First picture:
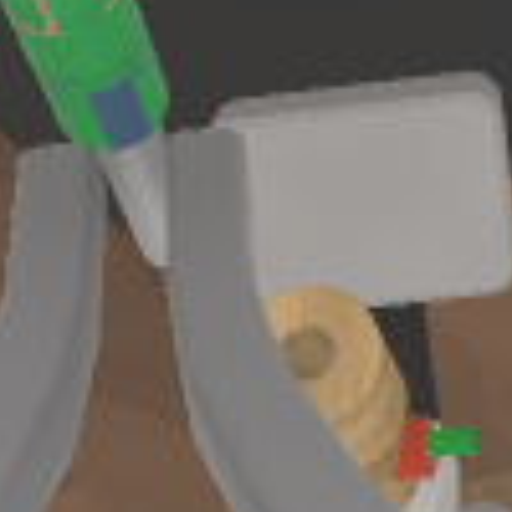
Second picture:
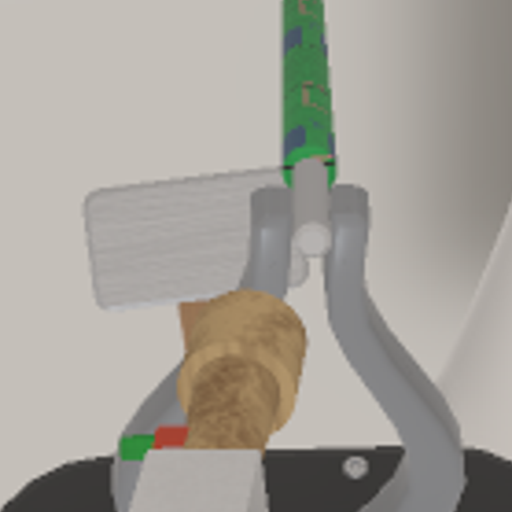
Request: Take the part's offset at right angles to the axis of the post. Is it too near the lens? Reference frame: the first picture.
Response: Yes
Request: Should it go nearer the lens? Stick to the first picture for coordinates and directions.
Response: No
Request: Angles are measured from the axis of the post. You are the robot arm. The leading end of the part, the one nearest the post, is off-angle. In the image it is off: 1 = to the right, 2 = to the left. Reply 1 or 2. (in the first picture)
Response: 2
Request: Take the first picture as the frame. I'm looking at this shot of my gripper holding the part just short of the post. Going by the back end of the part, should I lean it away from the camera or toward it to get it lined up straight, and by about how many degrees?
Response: Away from the camera, 7.4°
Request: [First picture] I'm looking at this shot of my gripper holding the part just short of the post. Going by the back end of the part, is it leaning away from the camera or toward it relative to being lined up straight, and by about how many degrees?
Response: Toward the camera, 7.4°
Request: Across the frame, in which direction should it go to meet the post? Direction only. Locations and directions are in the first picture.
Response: left
